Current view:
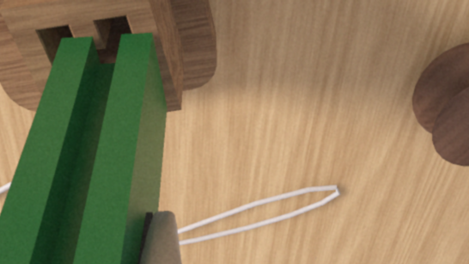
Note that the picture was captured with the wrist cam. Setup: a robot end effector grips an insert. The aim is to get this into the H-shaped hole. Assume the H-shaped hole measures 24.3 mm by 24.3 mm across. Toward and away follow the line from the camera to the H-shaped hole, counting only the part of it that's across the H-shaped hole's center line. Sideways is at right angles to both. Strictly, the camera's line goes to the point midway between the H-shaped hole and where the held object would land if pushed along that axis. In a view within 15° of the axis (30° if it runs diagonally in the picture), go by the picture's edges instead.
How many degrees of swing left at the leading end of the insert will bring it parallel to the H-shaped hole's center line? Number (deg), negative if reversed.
0
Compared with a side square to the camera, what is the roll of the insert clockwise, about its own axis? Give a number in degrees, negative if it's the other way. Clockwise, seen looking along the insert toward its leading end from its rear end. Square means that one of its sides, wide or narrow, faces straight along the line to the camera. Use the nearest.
-22
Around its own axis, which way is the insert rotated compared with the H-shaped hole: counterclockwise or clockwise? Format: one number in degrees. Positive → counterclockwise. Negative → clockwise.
-6
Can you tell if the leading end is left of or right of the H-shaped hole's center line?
right
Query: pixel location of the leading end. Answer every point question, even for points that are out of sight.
(117, 73)
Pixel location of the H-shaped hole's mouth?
(97, 63)
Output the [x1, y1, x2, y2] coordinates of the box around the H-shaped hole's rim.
[41, 16, 149, 106]
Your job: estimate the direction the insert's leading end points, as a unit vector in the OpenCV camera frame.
[-0.09, -0.72, 0.69]
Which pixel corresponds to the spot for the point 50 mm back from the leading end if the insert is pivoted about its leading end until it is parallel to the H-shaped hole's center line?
(93, 193)
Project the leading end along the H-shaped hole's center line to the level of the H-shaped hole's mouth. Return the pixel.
(118, 68)
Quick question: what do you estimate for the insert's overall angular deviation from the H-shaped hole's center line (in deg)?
0°
